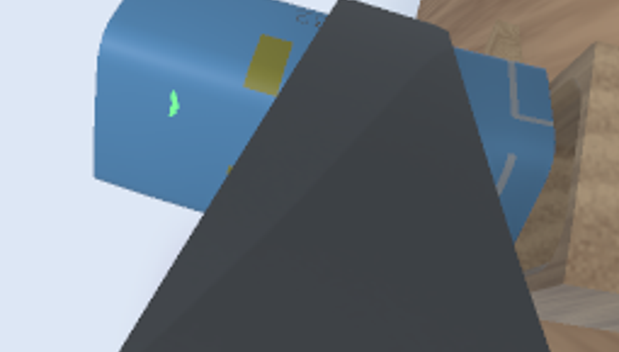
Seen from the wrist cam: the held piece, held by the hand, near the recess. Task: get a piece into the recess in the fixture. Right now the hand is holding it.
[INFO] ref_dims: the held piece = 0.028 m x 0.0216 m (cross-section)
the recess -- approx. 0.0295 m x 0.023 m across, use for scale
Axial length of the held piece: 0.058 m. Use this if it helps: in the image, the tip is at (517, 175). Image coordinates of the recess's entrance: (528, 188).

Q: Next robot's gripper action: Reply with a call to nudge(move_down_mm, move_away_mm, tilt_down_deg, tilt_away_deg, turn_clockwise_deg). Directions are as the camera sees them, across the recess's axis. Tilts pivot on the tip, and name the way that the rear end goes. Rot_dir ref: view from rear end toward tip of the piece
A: nudge(1.4, -1.4, -2, -1, 32)
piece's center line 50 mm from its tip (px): (173, 88)
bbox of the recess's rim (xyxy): [484, 82, 579, 276]
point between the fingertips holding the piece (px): (359, 106)
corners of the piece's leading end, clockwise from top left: (545, 57), (557, 156), (489, 292), (487, 190)
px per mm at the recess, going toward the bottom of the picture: 6.9
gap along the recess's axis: 0.002 m
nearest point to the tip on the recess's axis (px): (518, 186)
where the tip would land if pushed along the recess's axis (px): (528, 178)
